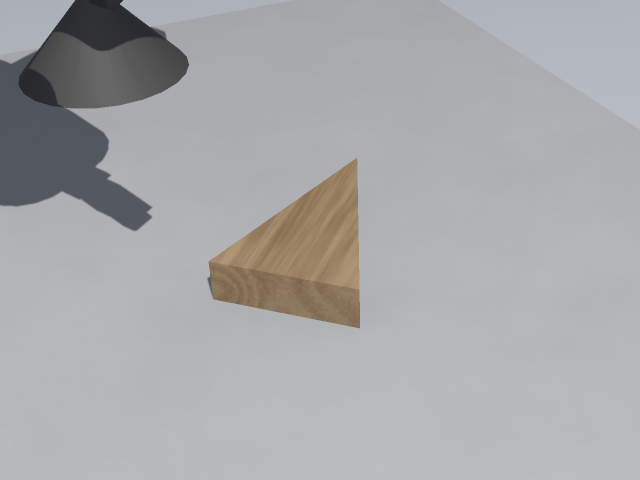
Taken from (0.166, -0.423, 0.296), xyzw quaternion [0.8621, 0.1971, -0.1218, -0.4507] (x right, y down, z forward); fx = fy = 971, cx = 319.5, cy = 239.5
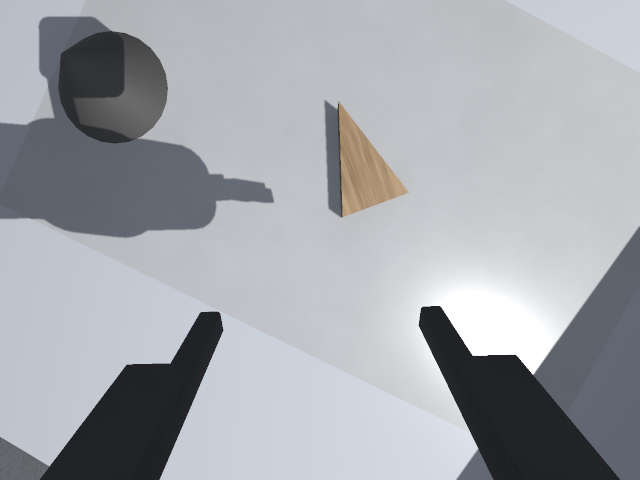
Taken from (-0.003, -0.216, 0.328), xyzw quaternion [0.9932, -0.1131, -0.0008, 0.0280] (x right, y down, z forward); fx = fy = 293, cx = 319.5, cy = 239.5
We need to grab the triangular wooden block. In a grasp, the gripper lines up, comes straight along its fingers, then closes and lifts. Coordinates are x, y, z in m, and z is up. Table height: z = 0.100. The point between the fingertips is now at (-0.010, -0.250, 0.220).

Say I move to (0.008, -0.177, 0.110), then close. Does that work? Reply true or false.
false

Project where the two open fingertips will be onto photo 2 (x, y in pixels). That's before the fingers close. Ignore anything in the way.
(272, 169) and (371, 167)

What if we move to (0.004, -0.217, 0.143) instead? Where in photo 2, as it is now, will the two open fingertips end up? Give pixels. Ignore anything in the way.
(273, 225) and (389, 222)

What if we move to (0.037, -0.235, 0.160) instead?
(330, 243) and (457, 240)

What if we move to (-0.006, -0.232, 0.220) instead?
(223, 269) and (420, 265)

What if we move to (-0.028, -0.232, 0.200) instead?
(188, 274) and (355, 270)
